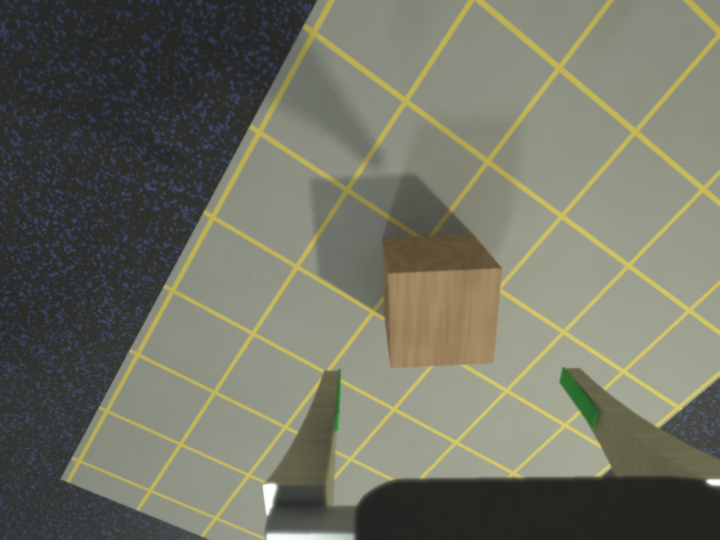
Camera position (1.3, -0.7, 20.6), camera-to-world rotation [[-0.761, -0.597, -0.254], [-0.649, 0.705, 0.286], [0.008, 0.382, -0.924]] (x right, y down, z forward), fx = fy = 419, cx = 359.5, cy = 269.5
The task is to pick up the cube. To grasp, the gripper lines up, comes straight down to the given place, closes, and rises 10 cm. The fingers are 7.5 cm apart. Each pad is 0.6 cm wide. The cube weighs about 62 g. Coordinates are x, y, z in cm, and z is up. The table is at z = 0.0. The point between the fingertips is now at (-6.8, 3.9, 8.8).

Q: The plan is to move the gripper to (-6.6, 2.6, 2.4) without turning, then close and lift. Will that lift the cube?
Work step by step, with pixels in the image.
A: Open fingertips: (359, 272) and (517, 271)
Their height above the table: 2.4 cm
Way in: clear.
The fingers overlap it by 2.3 cm from their tips.
Width at the pads: 4.6 cm
Once gripped, the pads press on it head-on.
Weight: about 62 g
Center of mass: (434, 296), 1.3 cm horizontally from the middle of where it's gripped
The pads can hold that.
Answer: Yes

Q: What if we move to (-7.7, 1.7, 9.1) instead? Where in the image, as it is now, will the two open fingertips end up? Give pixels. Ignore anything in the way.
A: (404, 355) and (633, 353)

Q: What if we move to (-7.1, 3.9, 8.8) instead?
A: (348, 381) and (566, 379)

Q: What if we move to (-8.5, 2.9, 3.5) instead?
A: (385, 311) and (547, 310)

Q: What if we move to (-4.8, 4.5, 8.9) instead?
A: (282, 357) and (507, 355)

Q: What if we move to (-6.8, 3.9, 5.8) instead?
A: (343, 330) and (526, 328)

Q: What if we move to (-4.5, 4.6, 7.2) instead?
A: (283, 327) and (486, 326)
